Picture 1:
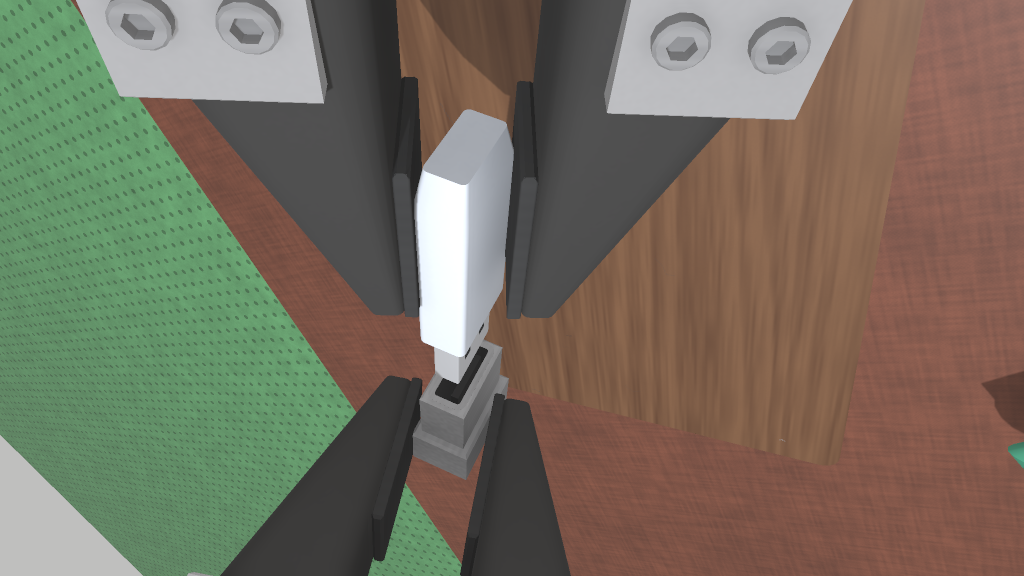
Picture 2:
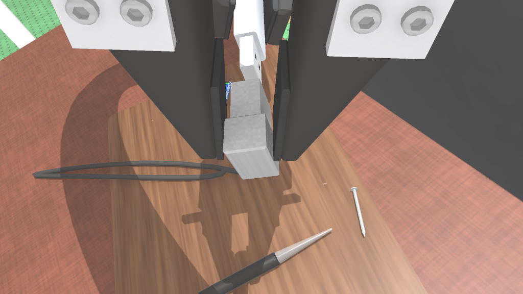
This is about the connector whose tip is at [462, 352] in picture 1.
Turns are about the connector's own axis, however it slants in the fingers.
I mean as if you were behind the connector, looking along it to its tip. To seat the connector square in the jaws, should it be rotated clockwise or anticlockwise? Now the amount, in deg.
Anticlockwise, 25.2°

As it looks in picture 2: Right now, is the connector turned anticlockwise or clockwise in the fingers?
Anticlockwise
